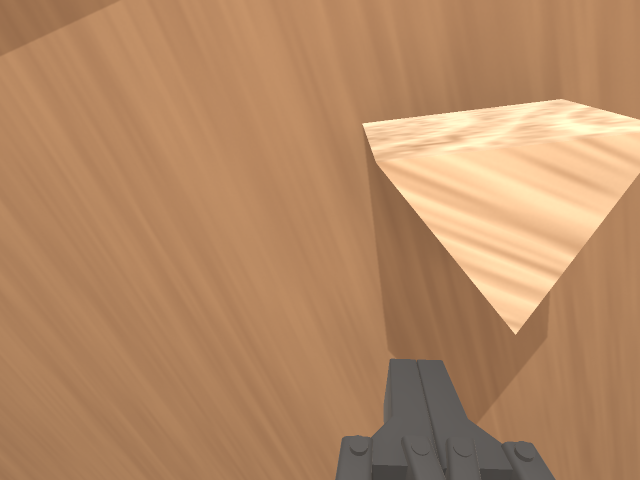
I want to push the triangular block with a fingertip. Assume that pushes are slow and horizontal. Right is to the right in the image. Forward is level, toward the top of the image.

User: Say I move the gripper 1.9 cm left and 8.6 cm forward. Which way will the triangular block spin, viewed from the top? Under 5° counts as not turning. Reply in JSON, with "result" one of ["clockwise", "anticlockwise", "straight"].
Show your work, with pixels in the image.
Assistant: The push goes from (412, 384) to (368, 112).
In the image, it goes mostly up.
The center of mass is at (485, 186). Projected to the push's height, it's at (491, 192).
The push's line passes left of the center of mass.
Pushing up, left of the center of mass, turns it clockwise.
Answer: {"result": "clockwise"}
